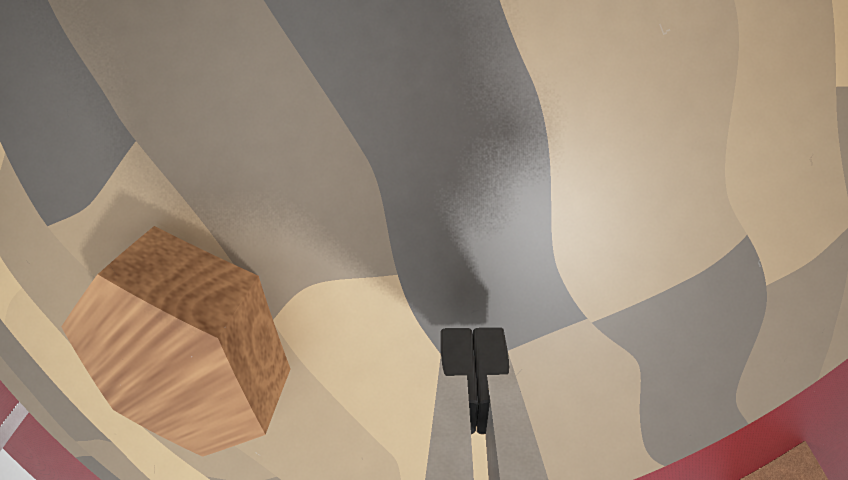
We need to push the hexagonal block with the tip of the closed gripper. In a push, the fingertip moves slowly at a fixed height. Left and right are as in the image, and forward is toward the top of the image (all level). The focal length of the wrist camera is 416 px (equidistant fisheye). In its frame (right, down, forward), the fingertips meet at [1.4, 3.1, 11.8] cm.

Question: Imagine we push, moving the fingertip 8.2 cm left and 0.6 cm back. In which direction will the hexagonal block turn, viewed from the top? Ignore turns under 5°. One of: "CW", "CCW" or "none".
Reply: none

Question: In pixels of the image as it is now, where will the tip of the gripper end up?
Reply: [219, 345]

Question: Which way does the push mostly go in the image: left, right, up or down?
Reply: left
